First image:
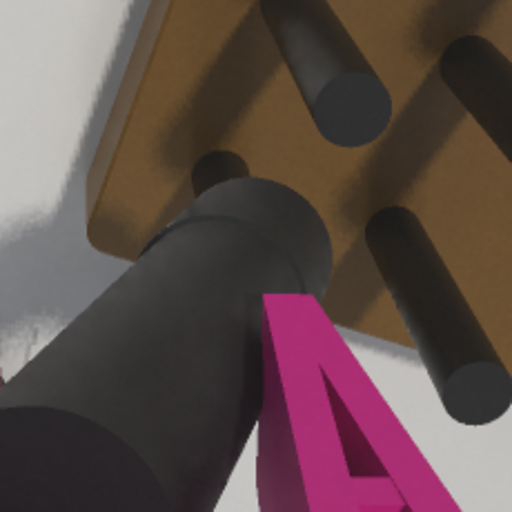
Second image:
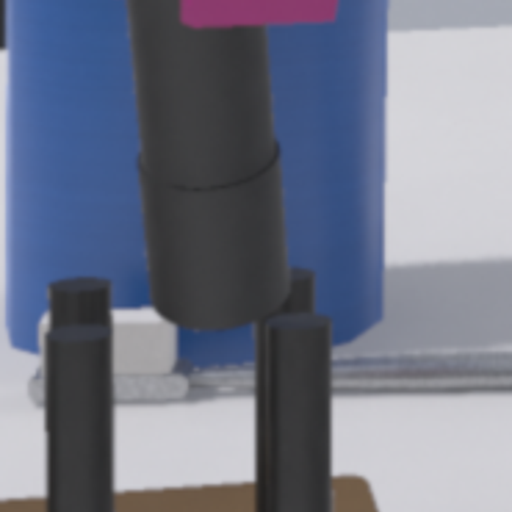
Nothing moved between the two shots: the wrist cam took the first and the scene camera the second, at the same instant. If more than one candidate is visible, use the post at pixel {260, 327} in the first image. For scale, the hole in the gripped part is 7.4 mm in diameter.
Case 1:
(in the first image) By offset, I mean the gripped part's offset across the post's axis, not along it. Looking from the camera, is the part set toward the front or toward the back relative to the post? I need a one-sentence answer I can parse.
It is set toward the front.

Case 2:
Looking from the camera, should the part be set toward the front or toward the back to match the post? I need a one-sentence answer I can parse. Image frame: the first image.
It should be set toward the back.

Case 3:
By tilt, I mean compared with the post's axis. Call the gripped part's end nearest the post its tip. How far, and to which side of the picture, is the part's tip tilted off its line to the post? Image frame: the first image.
12.8° to the right

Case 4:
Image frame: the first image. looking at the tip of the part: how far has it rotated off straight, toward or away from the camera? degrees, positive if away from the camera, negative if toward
+14.8°

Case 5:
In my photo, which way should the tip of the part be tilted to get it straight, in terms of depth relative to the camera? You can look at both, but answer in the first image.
Toward the camera

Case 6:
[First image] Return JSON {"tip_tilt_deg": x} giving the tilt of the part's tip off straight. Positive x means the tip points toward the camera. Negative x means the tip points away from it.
{"tip_tilt_deg": -14.8}
